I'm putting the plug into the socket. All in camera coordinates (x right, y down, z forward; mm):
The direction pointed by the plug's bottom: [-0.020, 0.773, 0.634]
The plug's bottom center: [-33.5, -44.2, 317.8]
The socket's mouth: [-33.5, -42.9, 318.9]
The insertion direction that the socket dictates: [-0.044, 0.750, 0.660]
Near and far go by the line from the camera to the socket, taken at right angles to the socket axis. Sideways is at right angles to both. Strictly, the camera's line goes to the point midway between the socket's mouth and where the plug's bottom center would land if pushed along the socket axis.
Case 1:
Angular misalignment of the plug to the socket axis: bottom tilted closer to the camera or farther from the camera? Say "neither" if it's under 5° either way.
neither
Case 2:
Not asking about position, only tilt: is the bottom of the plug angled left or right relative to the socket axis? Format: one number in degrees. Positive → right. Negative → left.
1
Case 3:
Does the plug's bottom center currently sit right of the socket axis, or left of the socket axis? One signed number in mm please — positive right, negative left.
0.0
